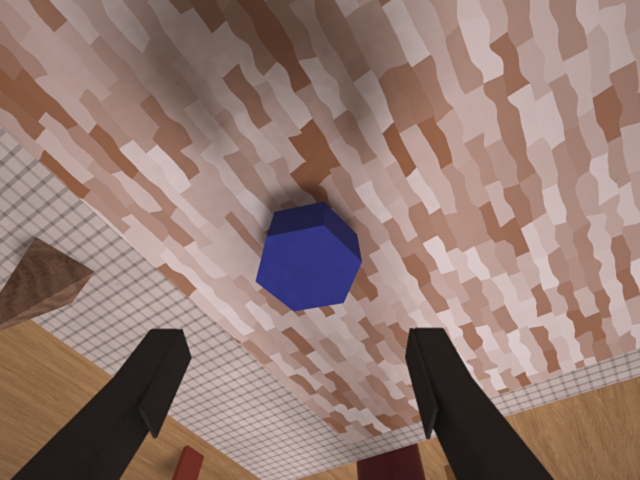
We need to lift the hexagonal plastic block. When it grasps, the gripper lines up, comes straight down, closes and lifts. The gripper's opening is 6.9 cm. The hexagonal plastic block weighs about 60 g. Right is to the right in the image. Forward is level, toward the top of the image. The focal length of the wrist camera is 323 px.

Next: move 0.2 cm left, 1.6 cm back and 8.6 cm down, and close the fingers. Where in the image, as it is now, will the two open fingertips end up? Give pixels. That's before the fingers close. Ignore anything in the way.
[245, 246] and [366, 245]

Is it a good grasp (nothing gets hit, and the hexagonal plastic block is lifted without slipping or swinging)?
Yes
